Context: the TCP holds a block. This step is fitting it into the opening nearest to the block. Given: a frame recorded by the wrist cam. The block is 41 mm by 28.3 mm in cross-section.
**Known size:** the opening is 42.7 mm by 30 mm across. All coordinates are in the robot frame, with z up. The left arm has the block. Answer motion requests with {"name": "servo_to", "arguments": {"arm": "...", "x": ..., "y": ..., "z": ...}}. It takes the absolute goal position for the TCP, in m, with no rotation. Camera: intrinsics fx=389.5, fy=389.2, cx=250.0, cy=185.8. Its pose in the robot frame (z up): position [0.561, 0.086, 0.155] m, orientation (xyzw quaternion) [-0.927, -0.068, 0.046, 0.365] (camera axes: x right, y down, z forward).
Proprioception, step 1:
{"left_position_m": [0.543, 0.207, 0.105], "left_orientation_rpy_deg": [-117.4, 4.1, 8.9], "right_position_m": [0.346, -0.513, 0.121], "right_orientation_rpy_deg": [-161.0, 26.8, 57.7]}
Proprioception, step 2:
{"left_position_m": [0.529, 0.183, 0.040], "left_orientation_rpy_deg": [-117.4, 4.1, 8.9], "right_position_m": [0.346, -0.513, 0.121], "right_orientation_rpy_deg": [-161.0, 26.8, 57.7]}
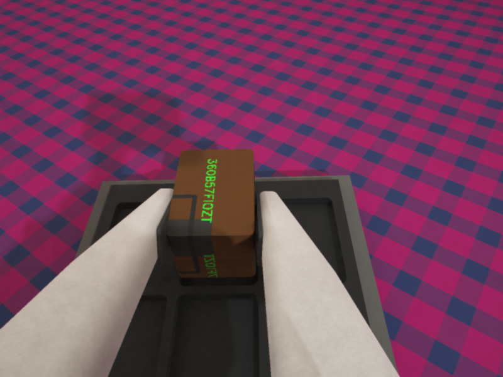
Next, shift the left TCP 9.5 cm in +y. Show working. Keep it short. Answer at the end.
Now at [0.529, 0.183, 0.040]
Move by [0.000, 0.095, 0.000]
x: 0.529 + 0.000 = 0.529
y: 0.183 + 0.095 = 0.278
z: 0.040 + 0.000 = 0.040
=> {"name": "servo_to", "arguments": {"arm": "left", "x": 0.529, "y": 0.278, "z": 0.040}}
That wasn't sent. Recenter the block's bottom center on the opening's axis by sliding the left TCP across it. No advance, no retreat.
{"name": "servo_to", "arguments": {"arm": "left", "x": 0.529, "y": 0.184, "z": 0.040}}
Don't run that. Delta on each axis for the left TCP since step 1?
[-0.014, -0.024, -0.065]
